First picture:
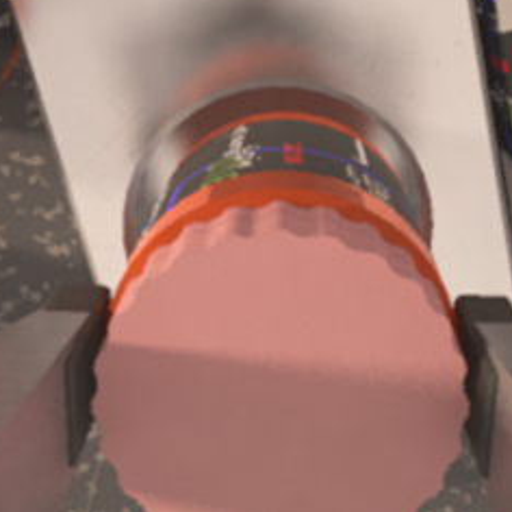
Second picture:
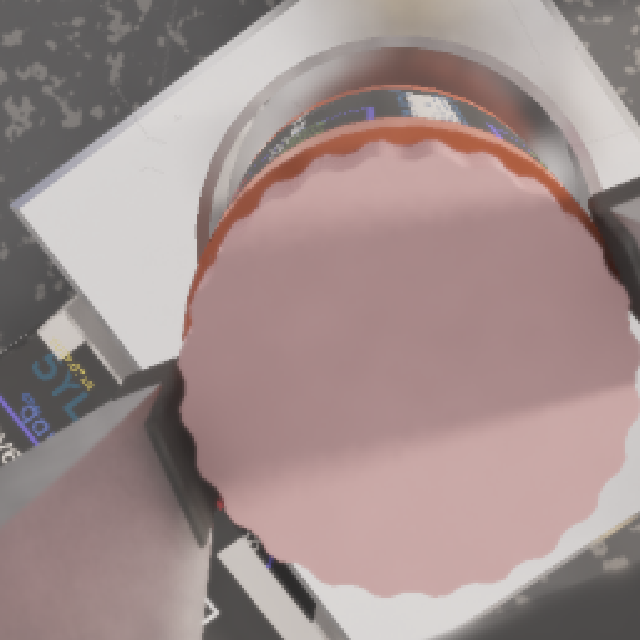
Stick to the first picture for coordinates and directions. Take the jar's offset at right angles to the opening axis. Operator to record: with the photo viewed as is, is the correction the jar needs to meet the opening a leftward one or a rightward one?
Leftward
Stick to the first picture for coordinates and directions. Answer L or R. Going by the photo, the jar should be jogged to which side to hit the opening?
L
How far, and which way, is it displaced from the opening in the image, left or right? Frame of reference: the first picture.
1.2 mm right
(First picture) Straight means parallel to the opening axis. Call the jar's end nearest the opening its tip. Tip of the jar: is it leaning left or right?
Right.
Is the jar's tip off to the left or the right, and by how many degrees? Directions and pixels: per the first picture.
The right, 2.0°
